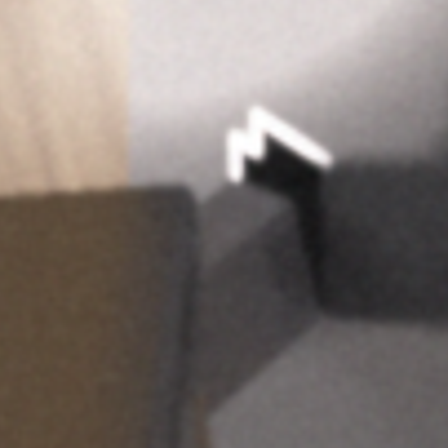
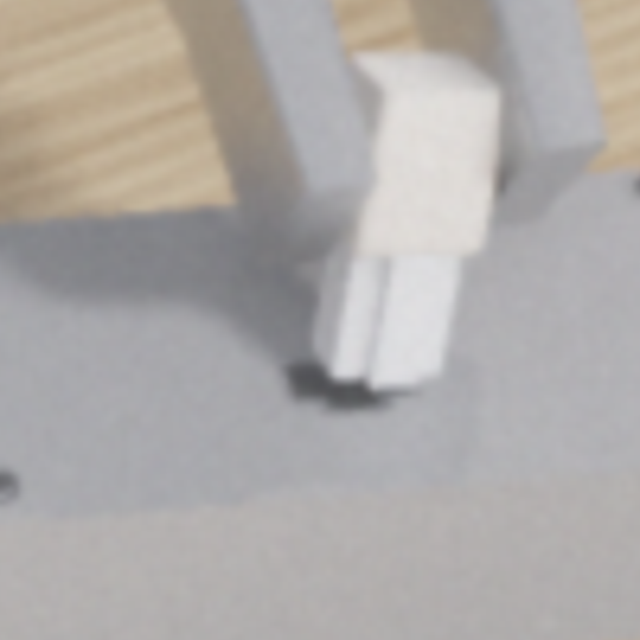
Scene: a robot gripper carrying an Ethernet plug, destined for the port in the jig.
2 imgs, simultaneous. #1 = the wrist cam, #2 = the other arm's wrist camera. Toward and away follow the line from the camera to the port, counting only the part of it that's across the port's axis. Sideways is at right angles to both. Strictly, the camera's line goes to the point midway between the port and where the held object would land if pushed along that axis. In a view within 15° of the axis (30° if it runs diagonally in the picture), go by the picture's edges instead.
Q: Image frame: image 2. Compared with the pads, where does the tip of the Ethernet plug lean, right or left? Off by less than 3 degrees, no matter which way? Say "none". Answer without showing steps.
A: left

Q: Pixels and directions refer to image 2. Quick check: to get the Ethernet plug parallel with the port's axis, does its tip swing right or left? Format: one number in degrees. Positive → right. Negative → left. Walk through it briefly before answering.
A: Tip at x=374, y=362
30 mm back along its center line: x=422, y=94
If it were straight, that would be at x=382, y=107
The difference has a component of 40.0 px right
At about 10.28 px/mm, that's 40.0 / 10.28 = 3.9 mm
Its rear end leans asin(3.9 / 30) = 7° that way, so its tip points left
=> 7

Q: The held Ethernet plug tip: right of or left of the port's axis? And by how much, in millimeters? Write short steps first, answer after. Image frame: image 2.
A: Tip at x=374, y=362, port at x=346, y=378
Gap along the axis ≈ 1.3 mm
Pushed straight in, it lands at x=374, y=373
Its miss has a component of 27.8 px right
Scale that way ≈ 9.66 px/mm
Offset = 27.8 / 9.66 = 2.9 mm
=> right, 2.9 mm

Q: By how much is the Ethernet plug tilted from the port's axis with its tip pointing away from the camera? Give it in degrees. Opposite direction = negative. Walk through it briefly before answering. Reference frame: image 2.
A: If it were straight, the Ethernet plug would be seen about 57° from end-on
It's seen about 65° from end-on
Its rear end leans 65 - 57 = 8° farther from the camera, so its tip points closer to the camera
=> -8

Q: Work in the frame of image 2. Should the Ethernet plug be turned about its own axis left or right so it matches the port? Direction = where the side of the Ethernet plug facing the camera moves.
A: left
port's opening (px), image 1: x=287, y=207
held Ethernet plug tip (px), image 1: x=278, y=247
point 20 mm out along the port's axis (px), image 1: x=89, y=307
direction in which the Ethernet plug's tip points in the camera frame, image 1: [0.68, -0.39, 0.62]
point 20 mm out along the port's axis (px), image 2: x=350, y=212
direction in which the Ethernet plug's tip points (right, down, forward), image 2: [-0.08, 0.89, 0.46]
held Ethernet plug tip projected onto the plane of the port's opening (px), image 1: x=290, y=241
